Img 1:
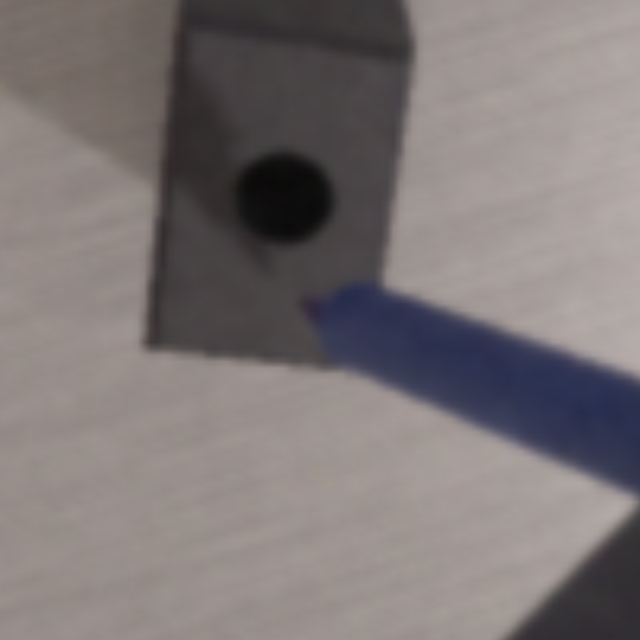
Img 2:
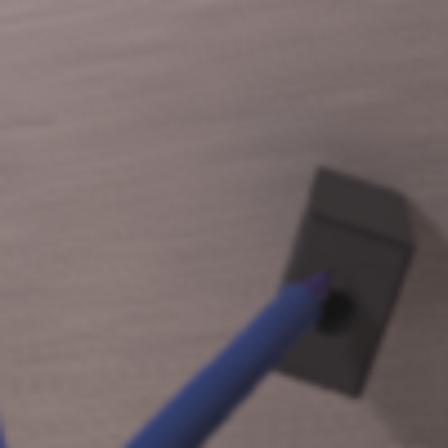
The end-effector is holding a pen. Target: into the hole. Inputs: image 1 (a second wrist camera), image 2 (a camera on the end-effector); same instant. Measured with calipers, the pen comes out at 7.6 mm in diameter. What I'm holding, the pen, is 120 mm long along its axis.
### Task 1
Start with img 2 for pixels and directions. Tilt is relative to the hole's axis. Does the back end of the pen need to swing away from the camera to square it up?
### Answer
No

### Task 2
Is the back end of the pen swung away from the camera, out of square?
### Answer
Yes

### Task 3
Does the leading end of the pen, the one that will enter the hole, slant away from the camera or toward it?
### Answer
toward

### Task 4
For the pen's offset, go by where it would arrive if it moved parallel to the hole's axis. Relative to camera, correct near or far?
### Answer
Far

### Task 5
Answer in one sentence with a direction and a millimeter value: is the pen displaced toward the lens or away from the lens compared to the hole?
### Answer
It is displaced 8.6 mm toward the lens.

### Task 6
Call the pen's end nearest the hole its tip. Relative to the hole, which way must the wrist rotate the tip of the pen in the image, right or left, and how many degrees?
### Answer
Left, 19 degrees

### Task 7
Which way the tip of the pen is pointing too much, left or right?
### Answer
It points too much to the right.
